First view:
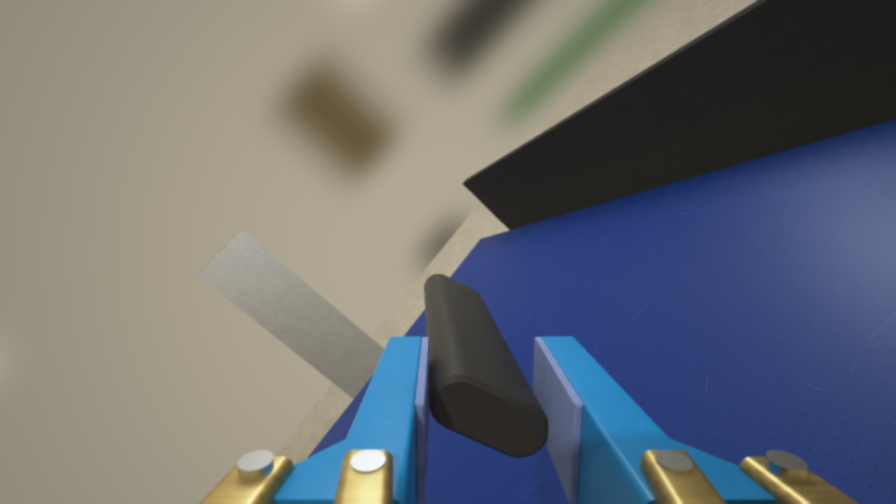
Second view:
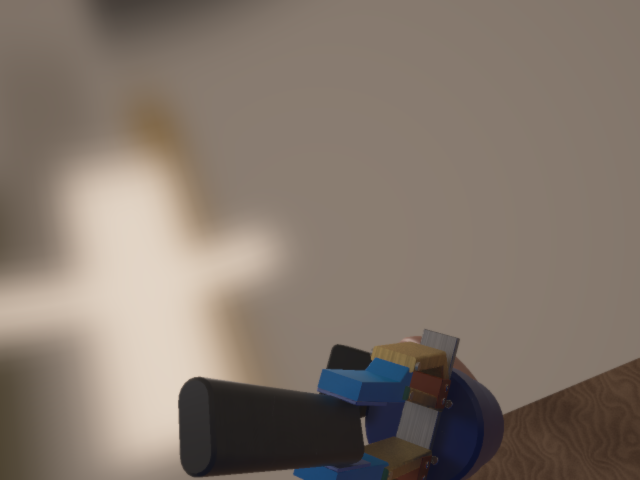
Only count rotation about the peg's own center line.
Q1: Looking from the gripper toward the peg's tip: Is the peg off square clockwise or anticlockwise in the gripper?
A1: clockwise
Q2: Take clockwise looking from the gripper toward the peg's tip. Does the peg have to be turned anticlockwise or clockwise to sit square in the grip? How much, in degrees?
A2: 27° anticlockwise
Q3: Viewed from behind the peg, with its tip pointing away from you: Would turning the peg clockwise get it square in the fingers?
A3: no
